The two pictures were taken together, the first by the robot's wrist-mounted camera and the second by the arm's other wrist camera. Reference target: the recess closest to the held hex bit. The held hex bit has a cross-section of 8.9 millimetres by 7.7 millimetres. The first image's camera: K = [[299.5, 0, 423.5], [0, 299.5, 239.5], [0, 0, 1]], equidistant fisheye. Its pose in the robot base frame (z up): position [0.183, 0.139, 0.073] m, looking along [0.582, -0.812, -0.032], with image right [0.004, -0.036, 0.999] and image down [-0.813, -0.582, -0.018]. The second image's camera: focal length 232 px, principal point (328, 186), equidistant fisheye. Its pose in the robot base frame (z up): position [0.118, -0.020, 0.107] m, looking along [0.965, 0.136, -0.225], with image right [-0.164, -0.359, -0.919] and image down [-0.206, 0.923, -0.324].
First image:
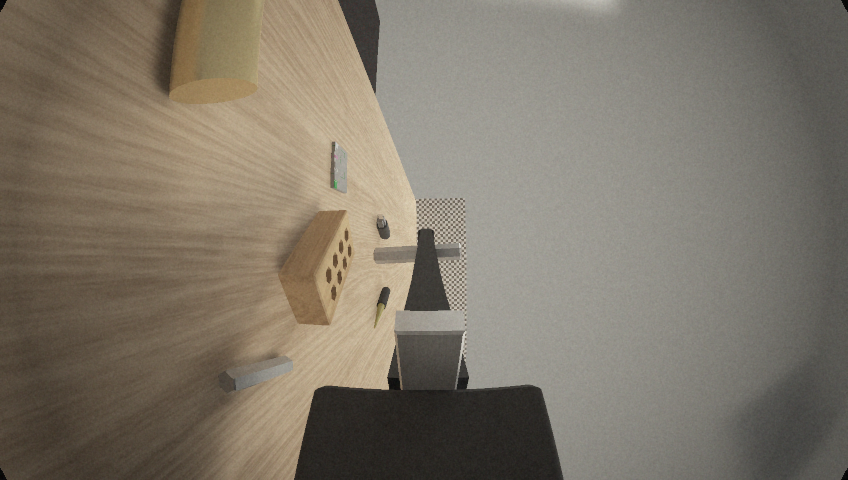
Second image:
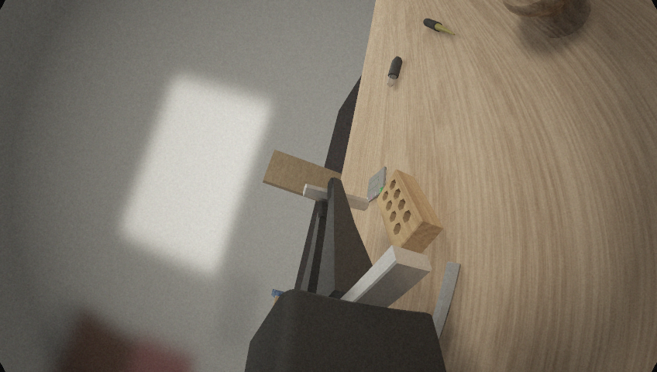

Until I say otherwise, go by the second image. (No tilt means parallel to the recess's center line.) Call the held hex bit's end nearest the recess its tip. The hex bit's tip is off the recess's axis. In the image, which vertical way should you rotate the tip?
Down

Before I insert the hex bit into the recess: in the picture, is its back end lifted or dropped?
Dropped

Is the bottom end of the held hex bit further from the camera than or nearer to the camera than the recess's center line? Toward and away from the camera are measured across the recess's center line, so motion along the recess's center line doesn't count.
Further

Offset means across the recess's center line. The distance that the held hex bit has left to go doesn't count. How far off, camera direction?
3.0 mm too far from the camera.

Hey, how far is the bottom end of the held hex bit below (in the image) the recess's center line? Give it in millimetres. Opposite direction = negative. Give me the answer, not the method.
-1.7

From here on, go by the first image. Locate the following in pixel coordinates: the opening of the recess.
(335, 260)

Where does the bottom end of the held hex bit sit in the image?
(375, 256)

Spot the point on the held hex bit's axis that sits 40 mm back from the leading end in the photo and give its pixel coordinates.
(449, 252)

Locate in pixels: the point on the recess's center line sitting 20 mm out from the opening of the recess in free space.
(370, 259)

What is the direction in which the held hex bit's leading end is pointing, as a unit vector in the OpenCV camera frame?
[-0.99, 0.06, 0.11]

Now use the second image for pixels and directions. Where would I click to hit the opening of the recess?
(392, 216)

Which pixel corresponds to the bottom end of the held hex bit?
(366, 205)

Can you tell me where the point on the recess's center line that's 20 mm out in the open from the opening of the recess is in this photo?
(369, 208)

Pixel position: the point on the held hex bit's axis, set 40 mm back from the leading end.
(312, 192)

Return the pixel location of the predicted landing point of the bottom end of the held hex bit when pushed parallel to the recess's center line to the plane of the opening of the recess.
(391, 213)

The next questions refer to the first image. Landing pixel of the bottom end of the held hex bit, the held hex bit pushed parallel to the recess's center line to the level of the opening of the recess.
(336, 256)

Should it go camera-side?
Yes.

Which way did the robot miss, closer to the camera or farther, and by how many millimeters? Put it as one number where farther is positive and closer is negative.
+2.7 mm
